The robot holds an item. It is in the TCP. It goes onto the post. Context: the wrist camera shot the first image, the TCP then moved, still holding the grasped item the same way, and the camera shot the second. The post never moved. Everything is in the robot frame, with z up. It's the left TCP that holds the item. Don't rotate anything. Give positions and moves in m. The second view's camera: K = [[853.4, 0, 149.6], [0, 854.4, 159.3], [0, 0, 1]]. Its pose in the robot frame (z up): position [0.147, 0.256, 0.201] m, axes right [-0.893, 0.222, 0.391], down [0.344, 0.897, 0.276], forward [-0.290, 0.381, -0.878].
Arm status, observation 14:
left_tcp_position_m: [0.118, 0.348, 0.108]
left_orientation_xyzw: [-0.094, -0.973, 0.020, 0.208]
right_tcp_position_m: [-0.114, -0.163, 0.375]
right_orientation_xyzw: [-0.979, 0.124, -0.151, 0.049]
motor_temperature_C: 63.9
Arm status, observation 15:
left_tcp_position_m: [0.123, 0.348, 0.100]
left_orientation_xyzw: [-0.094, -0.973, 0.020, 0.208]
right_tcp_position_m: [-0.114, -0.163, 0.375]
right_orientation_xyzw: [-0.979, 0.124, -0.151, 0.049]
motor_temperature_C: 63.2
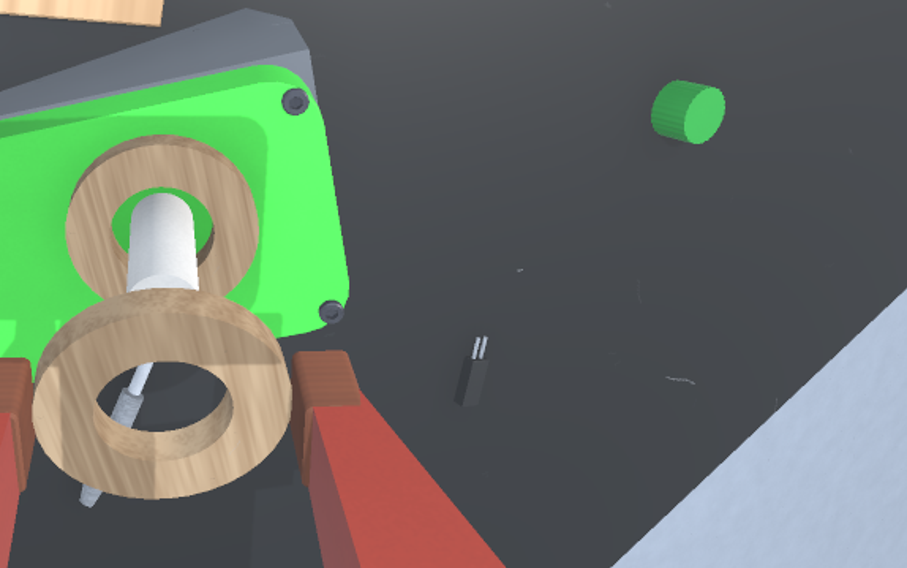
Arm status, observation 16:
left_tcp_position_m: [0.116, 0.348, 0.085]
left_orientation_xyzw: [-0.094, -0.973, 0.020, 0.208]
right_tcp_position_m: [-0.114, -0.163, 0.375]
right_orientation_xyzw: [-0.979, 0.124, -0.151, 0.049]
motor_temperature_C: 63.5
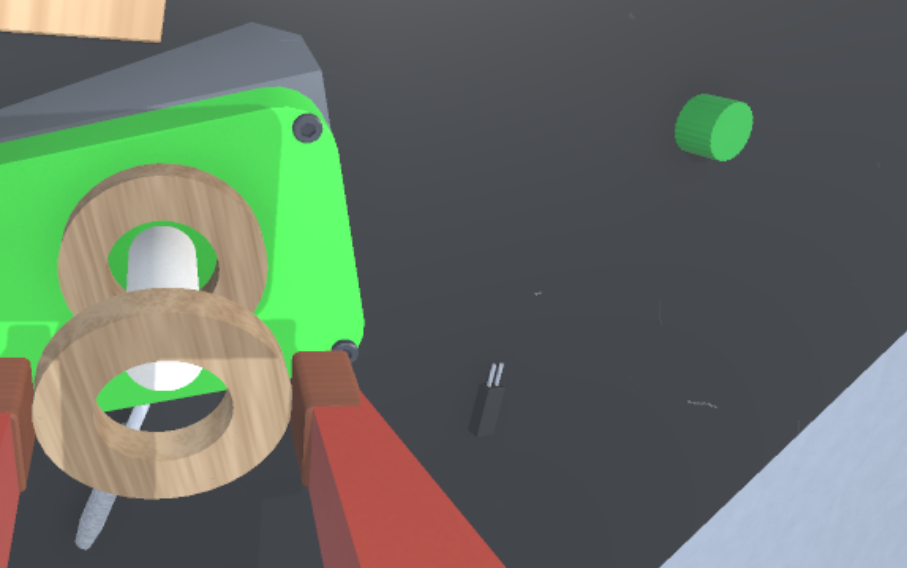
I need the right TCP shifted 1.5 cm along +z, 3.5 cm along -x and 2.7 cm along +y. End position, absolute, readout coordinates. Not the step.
[-0.149, -0.136, 0.390]
